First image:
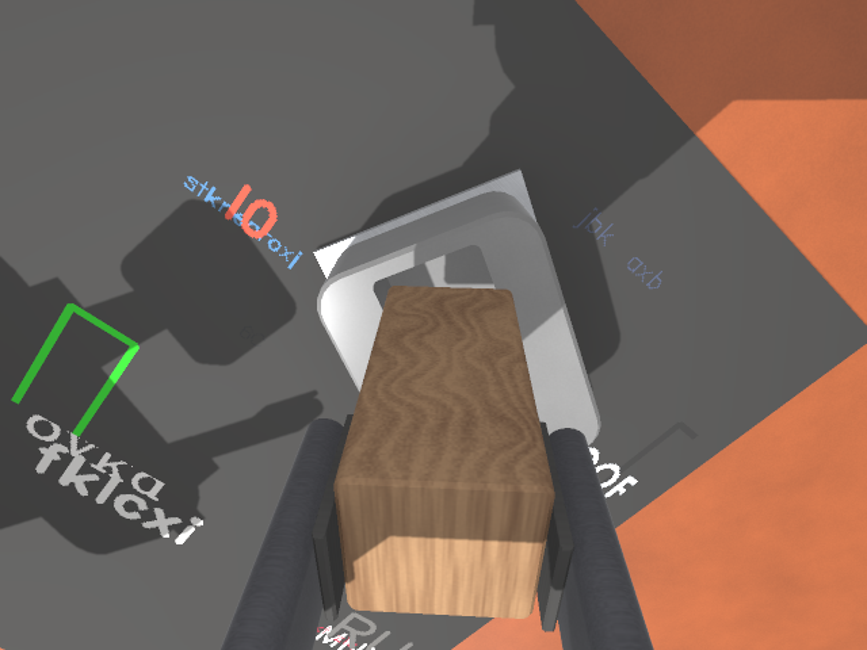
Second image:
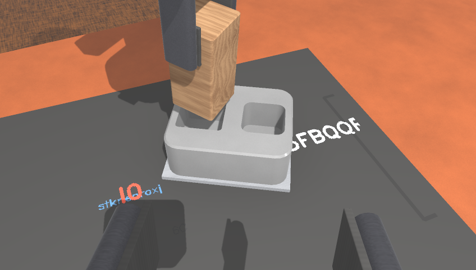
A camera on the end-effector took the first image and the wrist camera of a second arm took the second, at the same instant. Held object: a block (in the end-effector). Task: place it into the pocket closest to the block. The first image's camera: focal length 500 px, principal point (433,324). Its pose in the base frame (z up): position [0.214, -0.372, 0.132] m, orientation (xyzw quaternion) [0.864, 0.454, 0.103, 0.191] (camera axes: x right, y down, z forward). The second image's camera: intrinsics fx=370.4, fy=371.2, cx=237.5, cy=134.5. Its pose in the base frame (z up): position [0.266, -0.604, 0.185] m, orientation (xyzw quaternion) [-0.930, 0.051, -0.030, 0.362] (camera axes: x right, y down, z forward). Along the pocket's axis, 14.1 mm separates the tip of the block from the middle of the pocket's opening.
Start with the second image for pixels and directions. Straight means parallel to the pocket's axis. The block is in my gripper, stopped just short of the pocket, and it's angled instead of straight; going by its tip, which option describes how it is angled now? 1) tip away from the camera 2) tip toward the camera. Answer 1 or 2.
1
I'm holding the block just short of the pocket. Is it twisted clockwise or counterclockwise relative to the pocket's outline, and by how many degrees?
Clockwise, 22 degrees.
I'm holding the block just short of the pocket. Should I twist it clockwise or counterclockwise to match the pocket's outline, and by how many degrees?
Counterclockwise, 22 degrees.
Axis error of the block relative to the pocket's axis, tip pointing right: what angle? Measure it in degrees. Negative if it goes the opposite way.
-2
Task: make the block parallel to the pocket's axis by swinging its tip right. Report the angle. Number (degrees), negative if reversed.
2
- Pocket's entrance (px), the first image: (444,312)
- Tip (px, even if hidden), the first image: (448,339)
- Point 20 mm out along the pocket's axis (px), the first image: (446,343)
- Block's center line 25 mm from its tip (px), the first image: (446,394)
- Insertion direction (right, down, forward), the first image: [0.00, -0.42, 0.91]
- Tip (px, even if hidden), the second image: (203,98)
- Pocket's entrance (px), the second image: (201,112)
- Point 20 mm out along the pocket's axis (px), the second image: (200,91)
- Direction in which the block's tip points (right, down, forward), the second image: [-0.07, 0.61, 0.79]
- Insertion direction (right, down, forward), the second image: [-0.02, 0.68, 0.74]
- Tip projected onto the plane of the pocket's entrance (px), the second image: (204,112)
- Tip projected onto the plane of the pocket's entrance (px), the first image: (447,318)
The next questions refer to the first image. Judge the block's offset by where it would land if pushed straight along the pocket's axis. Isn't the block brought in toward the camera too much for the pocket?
No
